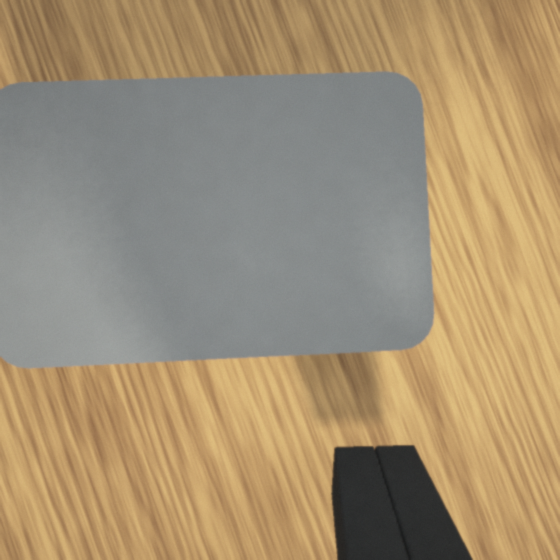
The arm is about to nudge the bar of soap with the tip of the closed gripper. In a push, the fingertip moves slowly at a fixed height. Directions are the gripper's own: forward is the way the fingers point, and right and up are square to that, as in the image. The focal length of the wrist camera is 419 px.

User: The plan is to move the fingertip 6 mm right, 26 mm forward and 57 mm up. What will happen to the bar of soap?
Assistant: It slides, and turns counterclockwise by about 35° (seen from above).

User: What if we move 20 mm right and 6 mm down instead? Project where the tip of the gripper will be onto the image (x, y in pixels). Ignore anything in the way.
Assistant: [452, 489]

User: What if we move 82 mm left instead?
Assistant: [4, 480]
